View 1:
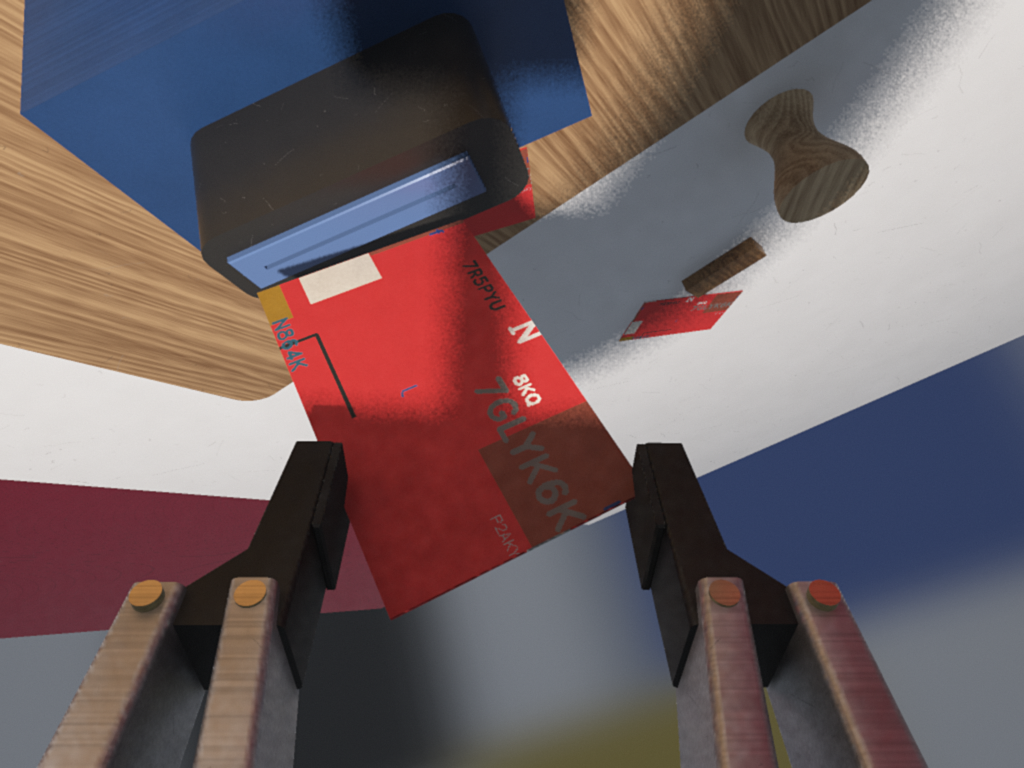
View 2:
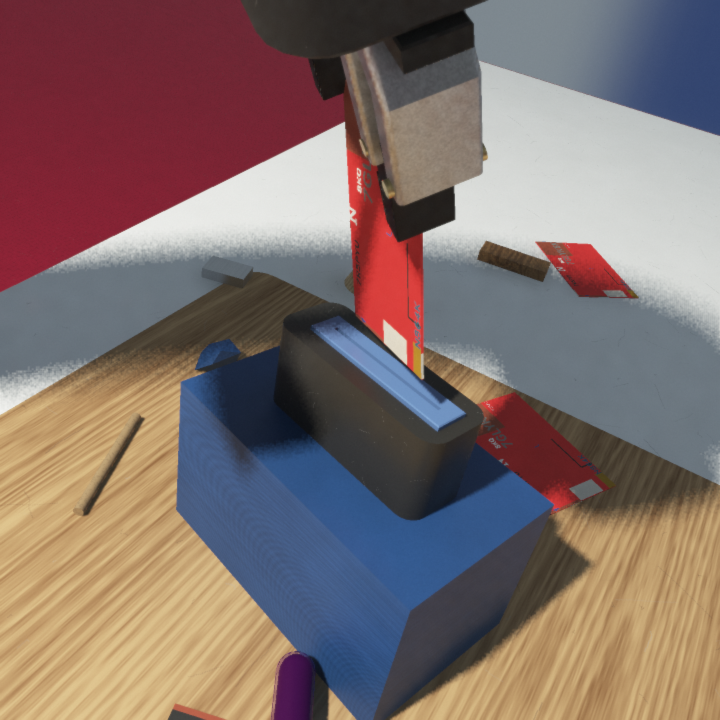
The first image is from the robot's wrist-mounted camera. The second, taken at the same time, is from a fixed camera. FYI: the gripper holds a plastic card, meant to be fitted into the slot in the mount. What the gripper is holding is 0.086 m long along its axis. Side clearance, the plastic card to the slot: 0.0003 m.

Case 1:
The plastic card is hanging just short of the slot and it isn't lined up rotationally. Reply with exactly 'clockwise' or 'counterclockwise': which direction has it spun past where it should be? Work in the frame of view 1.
clockwise

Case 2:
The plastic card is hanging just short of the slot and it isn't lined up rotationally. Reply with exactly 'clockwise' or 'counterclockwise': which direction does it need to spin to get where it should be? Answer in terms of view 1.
counterclockwise

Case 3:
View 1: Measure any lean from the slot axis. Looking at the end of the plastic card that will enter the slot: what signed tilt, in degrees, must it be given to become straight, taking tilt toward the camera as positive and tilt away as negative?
8.5°

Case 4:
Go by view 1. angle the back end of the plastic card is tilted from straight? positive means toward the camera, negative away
+8.5°

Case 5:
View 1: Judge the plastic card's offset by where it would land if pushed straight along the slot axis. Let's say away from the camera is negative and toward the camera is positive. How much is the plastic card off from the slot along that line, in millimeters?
+1.5 mm

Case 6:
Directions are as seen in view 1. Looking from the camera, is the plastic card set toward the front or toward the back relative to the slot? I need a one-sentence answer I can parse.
It is set toward the front.

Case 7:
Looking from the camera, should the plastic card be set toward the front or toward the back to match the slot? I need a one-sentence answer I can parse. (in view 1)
It should be set toward the back.

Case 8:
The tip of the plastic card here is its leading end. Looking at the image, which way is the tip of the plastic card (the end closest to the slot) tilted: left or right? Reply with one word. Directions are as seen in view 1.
left
